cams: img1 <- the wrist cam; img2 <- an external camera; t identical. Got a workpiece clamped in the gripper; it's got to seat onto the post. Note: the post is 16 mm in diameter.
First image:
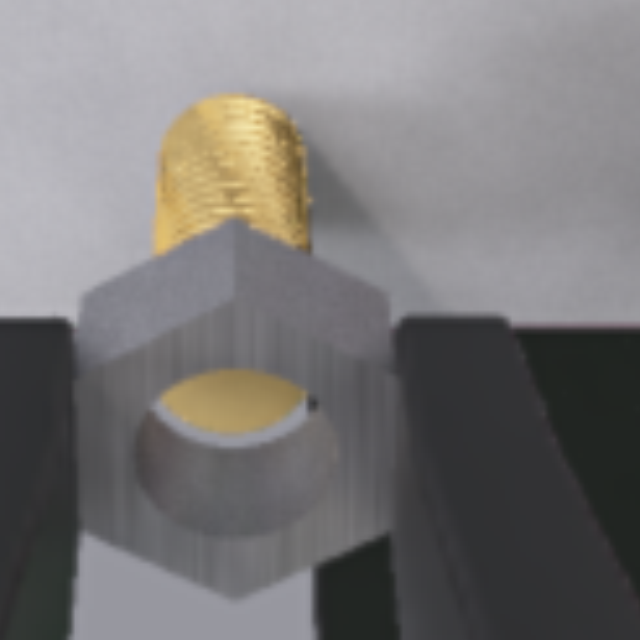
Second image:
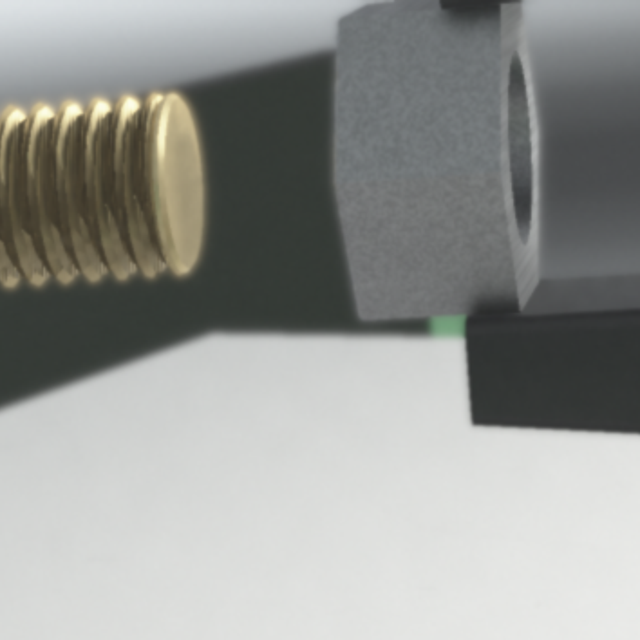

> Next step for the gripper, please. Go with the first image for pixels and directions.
Shift the workpiece 0.86 cm away from the viewer. Then push it straight on.
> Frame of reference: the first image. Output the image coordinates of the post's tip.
(231, 367)
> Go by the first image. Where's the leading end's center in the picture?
(234, 366)
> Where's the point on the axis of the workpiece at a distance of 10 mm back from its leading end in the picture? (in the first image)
(235, 431)
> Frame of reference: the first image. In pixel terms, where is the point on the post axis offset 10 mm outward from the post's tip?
(231, 426)
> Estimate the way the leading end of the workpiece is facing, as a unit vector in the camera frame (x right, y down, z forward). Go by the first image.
[0.02, -0.54, 0.84]
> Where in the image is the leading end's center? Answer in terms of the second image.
(361, 159)
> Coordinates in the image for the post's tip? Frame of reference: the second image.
(184, 183)
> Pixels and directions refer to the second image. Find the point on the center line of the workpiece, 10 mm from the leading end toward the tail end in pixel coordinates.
(477, 151)
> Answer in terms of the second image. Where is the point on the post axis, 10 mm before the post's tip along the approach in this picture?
(300, 174)
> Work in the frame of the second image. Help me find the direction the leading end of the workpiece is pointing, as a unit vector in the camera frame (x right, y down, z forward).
[-0.95, 0.03, 0.32]
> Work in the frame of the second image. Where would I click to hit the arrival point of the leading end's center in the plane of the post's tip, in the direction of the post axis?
(205, 171)
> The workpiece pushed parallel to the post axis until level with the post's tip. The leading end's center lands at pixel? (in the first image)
(234, 286)
